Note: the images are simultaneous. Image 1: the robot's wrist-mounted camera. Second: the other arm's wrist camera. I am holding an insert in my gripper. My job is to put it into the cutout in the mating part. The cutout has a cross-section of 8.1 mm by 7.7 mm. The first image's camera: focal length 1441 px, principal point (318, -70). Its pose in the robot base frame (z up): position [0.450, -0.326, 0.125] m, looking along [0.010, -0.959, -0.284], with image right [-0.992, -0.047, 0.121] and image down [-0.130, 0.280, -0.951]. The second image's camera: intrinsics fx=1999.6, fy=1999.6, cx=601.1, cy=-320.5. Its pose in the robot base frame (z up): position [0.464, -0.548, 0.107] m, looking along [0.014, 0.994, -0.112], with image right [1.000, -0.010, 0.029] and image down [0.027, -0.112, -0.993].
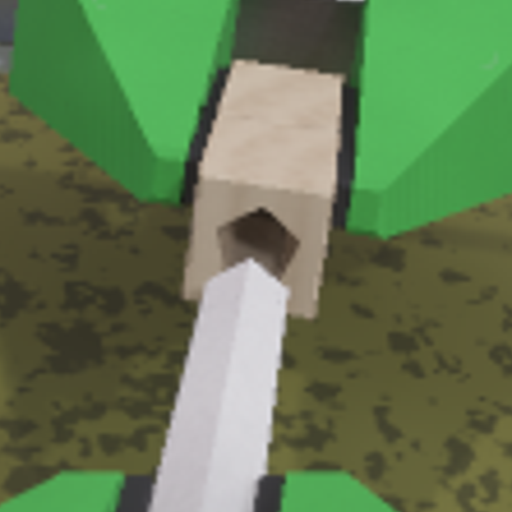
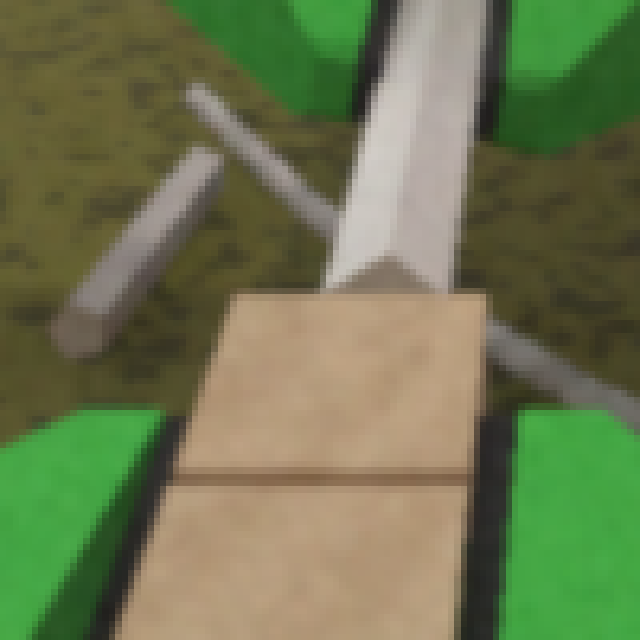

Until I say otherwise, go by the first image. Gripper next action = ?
Twist the insert 3° clockwise, as seen from its rear end. Then guide it straight in.
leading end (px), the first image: (246, 297)
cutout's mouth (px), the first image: (256, 247)
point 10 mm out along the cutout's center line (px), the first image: (247, 295)
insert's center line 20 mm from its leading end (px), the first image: (223, 420)
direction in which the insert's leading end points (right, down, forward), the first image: [0.04, -0.21, 0.98]
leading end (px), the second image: (385, 313)
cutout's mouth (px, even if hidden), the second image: (364, 409)
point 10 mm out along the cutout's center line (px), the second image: (383, 314)
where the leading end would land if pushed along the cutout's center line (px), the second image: (366, 410)
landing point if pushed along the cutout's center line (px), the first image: (255, 248)
